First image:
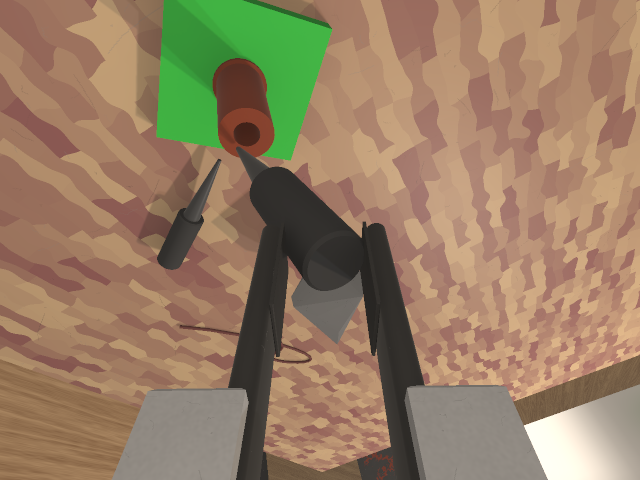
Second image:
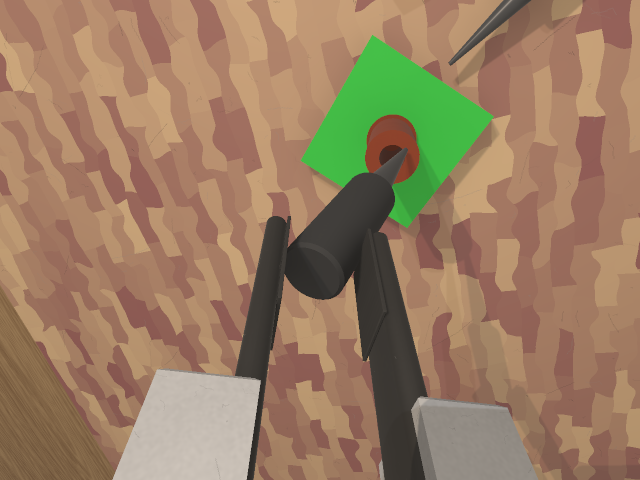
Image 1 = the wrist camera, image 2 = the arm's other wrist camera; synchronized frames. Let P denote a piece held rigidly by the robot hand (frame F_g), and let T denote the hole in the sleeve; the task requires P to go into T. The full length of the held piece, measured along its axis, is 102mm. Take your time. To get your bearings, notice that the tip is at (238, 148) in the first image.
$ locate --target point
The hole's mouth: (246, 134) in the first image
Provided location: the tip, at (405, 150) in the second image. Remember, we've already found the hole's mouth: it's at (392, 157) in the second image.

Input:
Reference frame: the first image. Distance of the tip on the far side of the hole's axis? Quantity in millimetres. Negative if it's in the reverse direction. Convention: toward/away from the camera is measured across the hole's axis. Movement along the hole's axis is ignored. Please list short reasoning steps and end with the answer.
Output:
Tip at (238, 148), hole at (246, 134)
Gap along the axis ≈ 2.5 mm
Pushed straight in, it lands at (237, 145)
Its miss has a component of 10.7 px away from the camera
Scale that way ≈ 1.92 px/mm
Offset = 10.7 / 1.92 = 5.6 mm
Final answer: +5.6
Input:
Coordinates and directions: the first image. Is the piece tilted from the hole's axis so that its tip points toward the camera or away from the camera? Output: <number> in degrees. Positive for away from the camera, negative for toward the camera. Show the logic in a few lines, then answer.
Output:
Tip at (238, 148)
50 mm back along its center line: (272, 188)
If it were straight, that would be at (245, 218)
The difference has a component of 22.7 px toward the camera
At about 2.1 px/mm, that's 22.7 / 2.1 = 10.8 mm
Its rear end leans asin(10.8 / 50) = 12° that way, so its tip points away from the camera
Final answer: +12
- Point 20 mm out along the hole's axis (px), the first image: (250, 158)
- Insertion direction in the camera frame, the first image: [-0.20, -0.69, 0.69]
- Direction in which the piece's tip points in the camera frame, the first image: [-0.42, -0.48, 0.77]
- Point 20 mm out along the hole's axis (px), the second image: (392, 166)
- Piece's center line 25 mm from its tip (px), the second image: (390, 169)
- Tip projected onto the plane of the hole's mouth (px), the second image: (405, 149)
